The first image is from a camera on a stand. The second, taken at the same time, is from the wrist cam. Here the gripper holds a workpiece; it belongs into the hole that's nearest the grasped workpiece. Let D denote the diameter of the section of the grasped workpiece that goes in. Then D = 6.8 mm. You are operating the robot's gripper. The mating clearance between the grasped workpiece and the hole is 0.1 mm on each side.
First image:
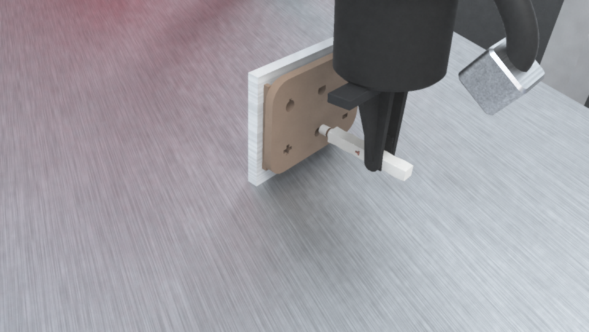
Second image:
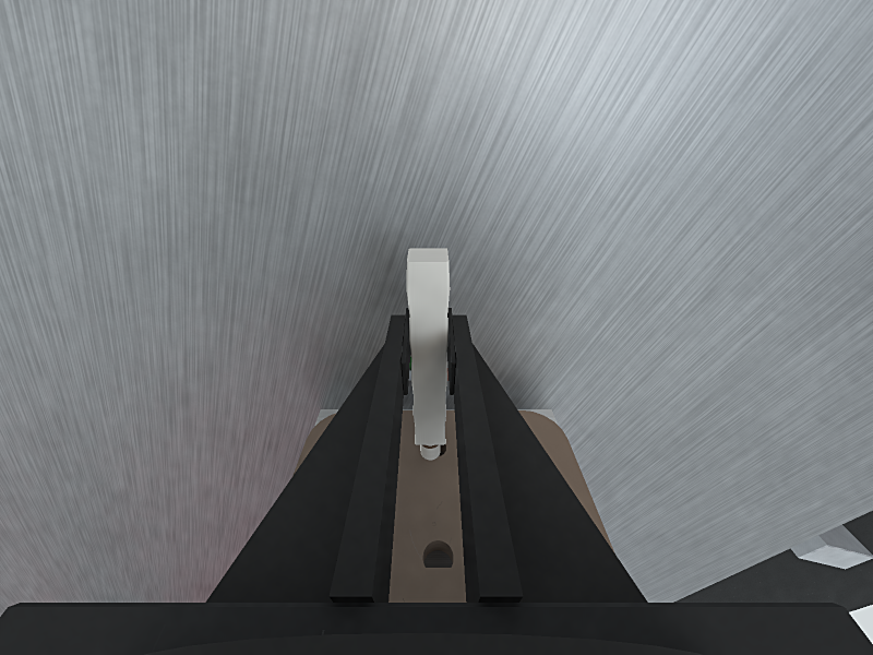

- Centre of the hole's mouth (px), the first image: x=317, y=132
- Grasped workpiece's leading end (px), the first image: x=321, y=128
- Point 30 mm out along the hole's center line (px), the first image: x=352, y=150
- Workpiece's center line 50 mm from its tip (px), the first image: x=381, y=159
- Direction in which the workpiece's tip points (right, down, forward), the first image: [-0.74, -0.43, 0.51]
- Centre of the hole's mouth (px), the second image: x=436, y=447
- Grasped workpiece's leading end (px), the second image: x=430, y=451
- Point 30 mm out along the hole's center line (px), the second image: x=437, y=384
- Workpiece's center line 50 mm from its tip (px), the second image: x=428, y=330
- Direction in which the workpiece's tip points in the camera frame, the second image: [0.01, 0.84, 0.55]
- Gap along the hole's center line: 1.5 mm
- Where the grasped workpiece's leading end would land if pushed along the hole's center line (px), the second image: x=430, y=454
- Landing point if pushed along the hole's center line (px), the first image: x=320, y=127
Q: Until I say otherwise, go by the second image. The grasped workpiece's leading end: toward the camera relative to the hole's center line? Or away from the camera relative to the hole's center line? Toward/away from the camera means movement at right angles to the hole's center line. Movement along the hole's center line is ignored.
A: Toward
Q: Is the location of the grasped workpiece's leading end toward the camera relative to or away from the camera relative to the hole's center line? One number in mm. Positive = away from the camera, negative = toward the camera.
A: -2.6
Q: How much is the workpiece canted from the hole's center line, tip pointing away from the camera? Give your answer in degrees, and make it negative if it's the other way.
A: 0
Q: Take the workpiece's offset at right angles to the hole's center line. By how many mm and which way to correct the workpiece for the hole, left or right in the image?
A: 2.1 mm right
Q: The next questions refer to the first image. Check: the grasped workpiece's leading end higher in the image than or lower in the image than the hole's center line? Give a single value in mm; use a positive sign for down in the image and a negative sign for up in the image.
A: -3.3
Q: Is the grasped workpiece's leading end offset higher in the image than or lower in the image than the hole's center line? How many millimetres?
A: Higher, 3.3 mm
